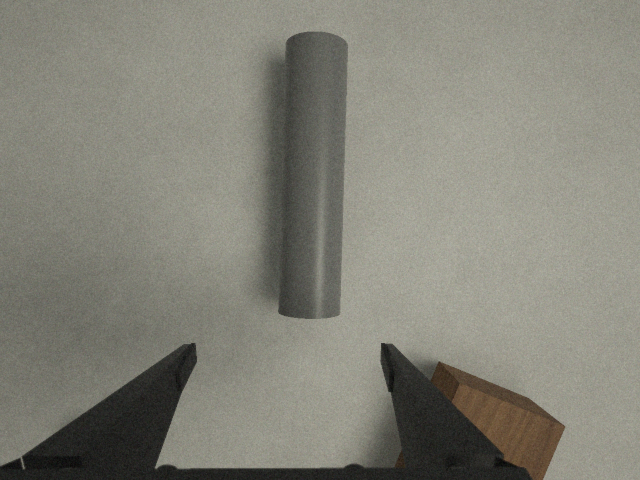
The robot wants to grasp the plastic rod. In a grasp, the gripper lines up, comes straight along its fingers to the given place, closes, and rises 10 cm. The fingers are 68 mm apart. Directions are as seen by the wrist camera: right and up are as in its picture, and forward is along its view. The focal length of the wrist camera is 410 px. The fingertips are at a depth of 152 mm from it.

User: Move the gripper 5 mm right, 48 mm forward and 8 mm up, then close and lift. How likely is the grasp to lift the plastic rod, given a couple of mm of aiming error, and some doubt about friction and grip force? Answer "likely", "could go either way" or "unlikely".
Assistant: likely
